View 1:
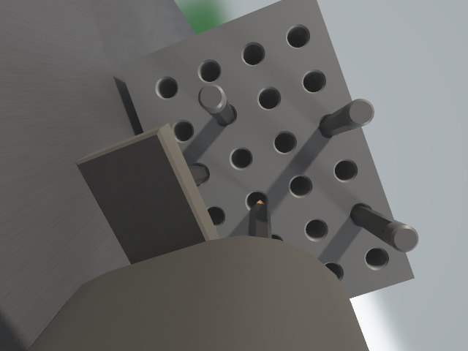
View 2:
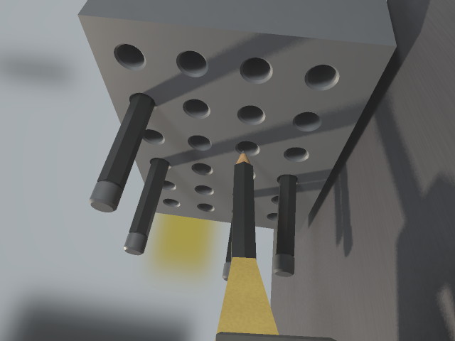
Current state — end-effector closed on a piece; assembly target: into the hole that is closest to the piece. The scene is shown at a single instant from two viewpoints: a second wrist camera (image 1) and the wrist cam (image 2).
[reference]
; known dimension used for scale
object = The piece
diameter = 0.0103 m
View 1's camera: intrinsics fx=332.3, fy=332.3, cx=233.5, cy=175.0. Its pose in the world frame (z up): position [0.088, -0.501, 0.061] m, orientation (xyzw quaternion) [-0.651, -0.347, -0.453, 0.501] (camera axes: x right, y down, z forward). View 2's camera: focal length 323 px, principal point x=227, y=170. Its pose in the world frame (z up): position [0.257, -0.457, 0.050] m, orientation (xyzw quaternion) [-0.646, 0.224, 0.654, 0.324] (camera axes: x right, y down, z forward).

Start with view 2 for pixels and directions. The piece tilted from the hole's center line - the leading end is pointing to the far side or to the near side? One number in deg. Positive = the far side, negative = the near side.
15

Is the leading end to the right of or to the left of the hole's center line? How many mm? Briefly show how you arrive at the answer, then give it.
Leading end at x=243, y=151, hole at x=247, y=148
Gap along the axis ≈ 1.8 mm
Pushed straight in, it lands at x=243, y=148
Its miss has a component of 3.8 px left
Scale that way ≈ 1.94 px/mm
Offset = 3.8 / 1.94 = 2.0 mm
=> Left, 2.0 mm
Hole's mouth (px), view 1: x=256, y=201
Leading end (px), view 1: x=259, y=200
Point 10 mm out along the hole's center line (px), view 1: x=256, y=204
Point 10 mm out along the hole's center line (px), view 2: x=245, y=164
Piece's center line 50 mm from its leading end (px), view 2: x=243, y=230
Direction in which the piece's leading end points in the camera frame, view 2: [0.04, -0.67, 0.74]
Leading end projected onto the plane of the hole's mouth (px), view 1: x=259, y=200

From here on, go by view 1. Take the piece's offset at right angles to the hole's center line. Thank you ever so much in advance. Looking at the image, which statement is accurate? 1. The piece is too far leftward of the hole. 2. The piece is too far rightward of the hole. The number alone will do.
2

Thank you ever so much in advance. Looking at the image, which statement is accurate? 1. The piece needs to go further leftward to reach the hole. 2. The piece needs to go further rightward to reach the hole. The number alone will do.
1
